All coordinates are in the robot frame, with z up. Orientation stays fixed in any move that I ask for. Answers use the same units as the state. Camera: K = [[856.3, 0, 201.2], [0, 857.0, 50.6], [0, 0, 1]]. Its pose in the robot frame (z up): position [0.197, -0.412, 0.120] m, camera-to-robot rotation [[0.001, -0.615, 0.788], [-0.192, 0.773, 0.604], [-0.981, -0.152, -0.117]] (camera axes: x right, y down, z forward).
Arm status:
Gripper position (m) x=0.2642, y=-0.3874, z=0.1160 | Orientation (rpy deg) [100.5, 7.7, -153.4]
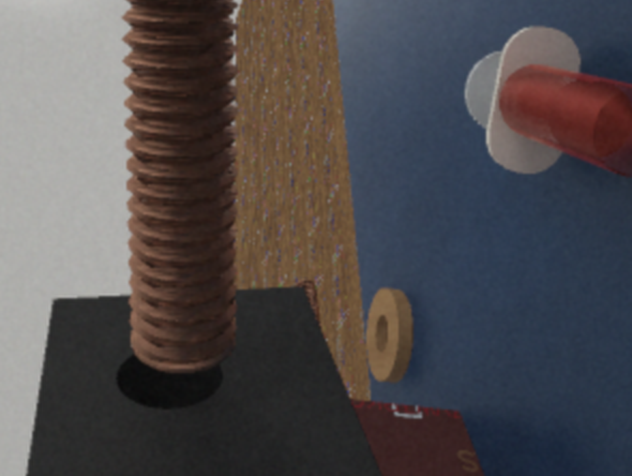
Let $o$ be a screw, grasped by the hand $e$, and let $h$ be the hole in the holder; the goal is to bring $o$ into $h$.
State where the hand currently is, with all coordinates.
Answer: x=0.2642, y=-0.3874, z=0.1160
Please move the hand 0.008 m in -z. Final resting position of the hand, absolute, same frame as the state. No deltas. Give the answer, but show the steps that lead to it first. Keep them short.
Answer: Now at x=0.2642, y=-0.3874, z=0.1160
Move by x=0.0000, y=0.0000, z=-0.0080
x: 0.2642 + 0.0000 = 0.2642
y: -0.3874 + 0.0000 = -0.3874
z: 0.1160 - 0.0080 = 0.1080
Answer: x=0.2642, y=-0.3874, z=0.1080
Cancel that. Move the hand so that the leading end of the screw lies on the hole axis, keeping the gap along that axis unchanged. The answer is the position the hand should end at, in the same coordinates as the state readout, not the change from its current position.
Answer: x=0.2662, y=-0.3862, z=0.1172
